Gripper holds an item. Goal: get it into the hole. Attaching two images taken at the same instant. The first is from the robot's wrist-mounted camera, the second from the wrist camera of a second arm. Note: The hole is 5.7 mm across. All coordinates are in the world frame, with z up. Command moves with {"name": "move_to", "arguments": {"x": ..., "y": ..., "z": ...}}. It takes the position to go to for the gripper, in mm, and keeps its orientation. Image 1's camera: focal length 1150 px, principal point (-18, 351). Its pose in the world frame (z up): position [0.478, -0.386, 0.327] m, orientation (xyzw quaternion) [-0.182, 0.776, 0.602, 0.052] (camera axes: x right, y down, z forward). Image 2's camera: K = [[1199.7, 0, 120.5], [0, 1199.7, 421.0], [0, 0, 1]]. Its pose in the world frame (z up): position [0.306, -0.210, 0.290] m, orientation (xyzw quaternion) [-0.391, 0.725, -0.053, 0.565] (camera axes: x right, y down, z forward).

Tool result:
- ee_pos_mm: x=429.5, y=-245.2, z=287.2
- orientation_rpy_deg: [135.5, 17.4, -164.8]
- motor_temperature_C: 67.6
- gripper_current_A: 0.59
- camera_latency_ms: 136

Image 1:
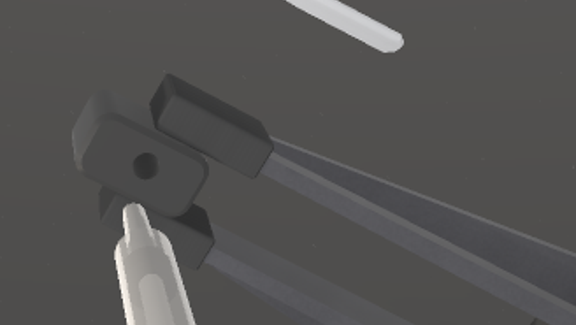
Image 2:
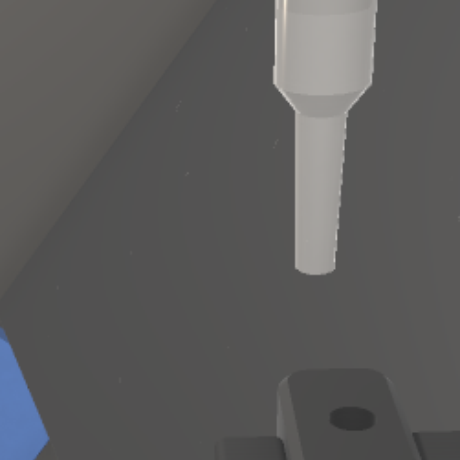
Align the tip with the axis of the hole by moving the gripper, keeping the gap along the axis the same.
{"name": "move_to", "arguments": {"x": 427.2, "y": -248.3, "z": 283.7}}

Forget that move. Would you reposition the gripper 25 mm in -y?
{"name": "move_to", "arguments": {"x": 429.5, "y": -270.2, "z": 287.2}}
